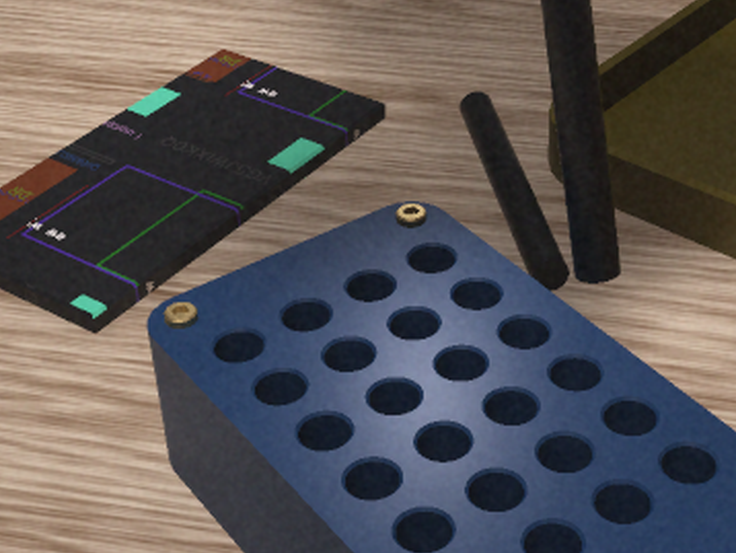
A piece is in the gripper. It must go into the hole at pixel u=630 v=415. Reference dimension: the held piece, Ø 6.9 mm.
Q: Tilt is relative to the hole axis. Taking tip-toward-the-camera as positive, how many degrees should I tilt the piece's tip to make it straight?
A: -11.2 degrees
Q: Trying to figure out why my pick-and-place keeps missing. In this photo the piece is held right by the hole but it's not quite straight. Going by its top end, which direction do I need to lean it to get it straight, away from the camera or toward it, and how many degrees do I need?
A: Toward the camera, 11.2°
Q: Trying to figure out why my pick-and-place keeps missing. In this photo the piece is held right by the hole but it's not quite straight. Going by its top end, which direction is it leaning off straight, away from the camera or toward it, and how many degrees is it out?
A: Away from the camera, 11.2°
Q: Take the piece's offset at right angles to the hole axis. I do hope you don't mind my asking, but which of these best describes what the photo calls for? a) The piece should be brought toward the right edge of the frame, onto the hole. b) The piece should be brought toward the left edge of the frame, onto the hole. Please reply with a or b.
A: a
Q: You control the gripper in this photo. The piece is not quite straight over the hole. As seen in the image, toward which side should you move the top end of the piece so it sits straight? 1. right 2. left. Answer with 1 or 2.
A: 1
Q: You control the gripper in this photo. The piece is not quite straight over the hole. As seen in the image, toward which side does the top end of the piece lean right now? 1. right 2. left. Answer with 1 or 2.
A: 2
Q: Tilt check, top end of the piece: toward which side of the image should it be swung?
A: Right
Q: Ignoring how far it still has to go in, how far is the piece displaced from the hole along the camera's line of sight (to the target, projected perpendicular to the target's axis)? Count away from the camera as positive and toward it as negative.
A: +26 mm
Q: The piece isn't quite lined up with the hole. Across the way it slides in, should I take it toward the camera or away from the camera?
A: toward
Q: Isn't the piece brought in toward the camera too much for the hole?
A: No
